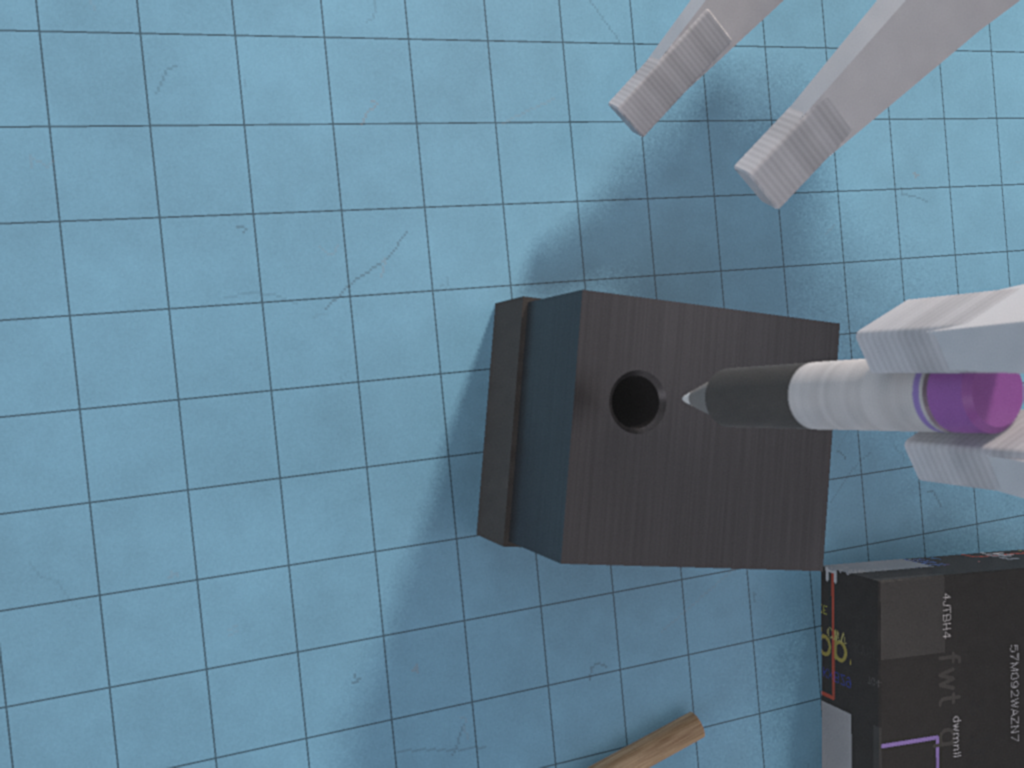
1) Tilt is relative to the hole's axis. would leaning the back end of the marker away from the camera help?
no

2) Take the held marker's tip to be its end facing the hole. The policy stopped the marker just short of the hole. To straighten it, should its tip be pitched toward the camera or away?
Its tip should be pitched away from the camera.

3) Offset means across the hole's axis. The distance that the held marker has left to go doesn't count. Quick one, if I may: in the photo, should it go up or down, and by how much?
Down, 1 mm

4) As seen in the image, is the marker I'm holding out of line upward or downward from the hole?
upward
